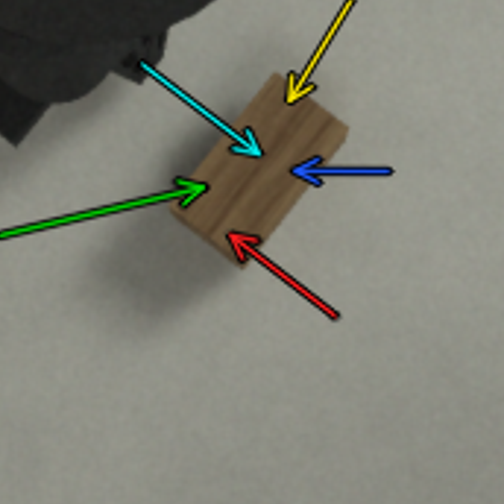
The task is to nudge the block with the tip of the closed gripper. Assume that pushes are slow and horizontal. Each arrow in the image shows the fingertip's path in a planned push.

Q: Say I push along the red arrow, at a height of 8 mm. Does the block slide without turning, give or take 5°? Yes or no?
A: No
